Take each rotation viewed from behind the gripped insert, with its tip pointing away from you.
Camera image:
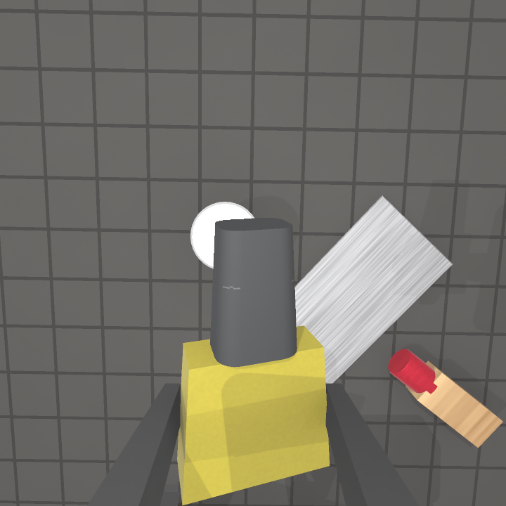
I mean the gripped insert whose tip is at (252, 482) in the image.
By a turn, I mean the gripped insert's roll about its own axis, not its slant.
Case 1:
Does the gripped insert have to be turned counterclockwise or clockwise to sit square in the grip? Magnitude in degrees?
17 degrees clockwise
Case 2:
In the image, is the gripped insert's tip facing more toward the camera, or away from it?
away
